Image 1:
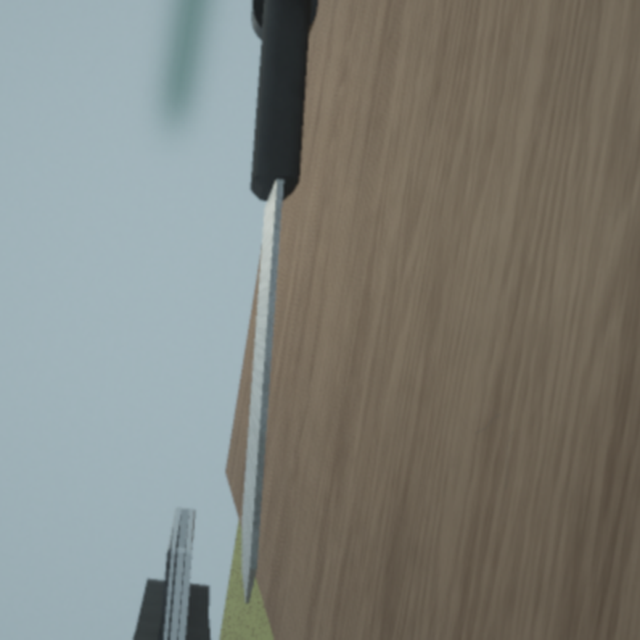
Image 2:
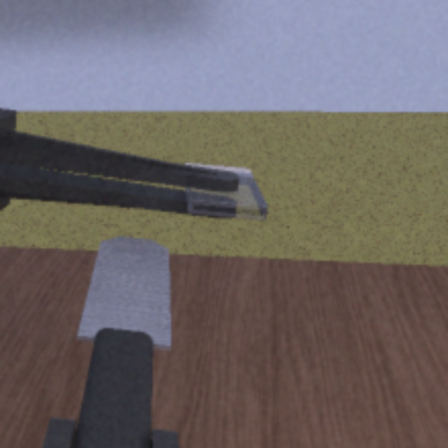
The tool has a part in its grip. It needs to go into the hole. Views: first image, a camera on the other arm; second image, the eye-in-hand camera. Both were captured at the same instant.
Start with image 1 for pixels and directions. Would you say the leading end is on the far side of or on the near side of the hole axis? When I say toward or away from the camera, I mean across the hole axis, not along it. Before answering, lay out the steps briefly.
Image 1: leading end at (245, 587), hole at (183, 526)
Image 2: leading end at (135, 238), hole at (228, 210)
Let g be the gap along the axis, d the offset away from image 1's camera, and s the offset to the right in image 1
s ≈ 13.6 mm
In image 1 it looks -8.6 mm out along the axis: 0.94 g + 0.33 d - 0.02 s = -8.6
In image 2 it looks -34.0 mm across the axis (right is positive): 0.92 d - 0.39 s = -34.0
Solving: g = 2.1 mm, d = -31.2 mm
So: Near side

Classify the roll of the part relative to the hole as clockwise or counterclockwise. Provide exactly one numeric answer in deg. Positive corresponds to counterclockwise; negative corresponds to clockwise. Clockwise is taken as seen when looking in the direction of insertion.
-1

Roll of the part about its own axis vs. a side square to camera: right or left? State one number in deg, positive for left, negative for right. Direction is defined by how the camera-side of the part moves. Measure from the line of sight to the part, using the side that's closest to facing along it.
-5

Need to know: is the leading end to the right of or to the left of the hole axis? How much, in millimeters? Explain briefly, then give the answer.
Leading end at (245, 587), hole at (183, 526)
Gap along the axis ≈ 2.1 mm
Pushed straight in, it lands at (244, 600)
Its miss has a component of 65.8 px right
Scale that way ≈ 4.84 px/mm
Offset = 65.8 / 4.84 = 13.6 mm
So: Right, 13.6 mm
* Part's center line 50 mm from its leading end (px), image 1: (265, 306)
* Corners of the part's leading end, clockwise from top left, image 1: (242, 572), (245, 573), (249, 603), (245, 603)
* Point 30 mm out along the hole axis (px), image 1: (194, 397)
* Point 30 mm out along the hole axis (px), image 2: (237, 241)
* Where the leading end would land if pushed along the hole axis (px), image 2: (135, 236)
